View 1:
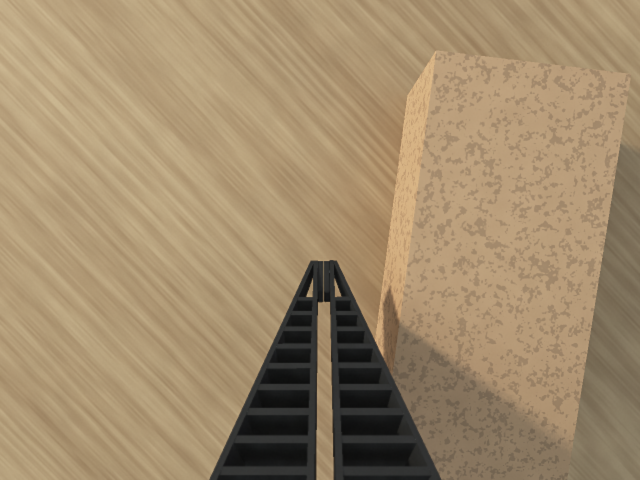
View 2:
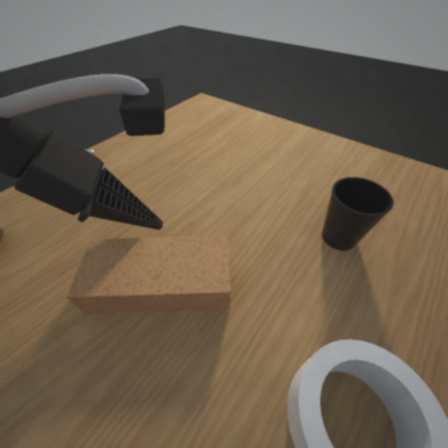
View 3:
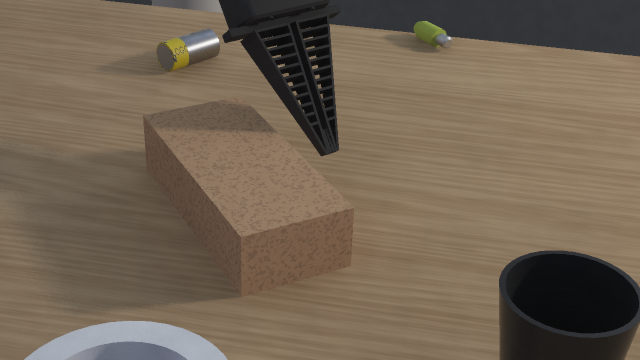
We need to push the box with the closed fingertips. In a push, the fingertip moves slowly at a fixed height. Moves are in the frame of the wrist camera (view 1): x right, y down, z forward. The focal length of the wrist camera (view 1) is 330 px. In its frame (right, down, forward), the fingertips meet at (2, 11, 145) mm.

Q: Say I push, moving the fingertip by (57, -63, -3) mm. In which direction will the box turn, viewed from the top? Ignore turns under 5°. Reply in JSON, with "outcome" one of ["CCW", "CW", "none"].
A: {"outcome": "CW"}

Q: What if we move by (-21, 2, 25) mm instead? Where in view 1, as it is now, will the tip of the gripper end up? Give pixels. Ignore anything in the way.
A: (281, 266)

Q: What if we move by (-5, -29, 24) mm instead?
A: (312, 205)

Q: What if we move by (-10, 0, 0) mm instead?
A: (301, 266)

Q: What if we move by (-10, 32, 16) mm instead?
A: (303, 330)

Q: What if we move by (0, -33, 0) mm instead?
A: (323, 191)

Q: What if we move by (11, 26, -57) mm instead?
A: (366, 381)
